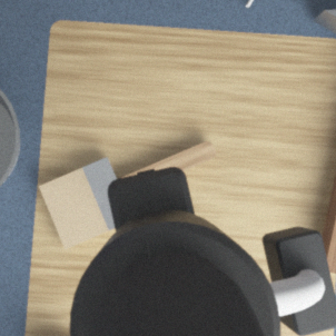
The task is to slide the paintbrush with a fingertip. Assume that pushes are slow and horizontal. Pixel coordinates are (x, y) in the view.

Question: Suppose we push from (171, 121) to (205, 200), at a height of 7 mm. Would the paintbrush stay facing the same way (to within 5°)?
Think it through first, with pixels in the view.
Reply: In the view, it goes mostly down.
The center of mass is at (113, 191).
The push's line passes right of the center of mass.
Pushing down, right of the center of mass, turns it clockwise.
Answer: No
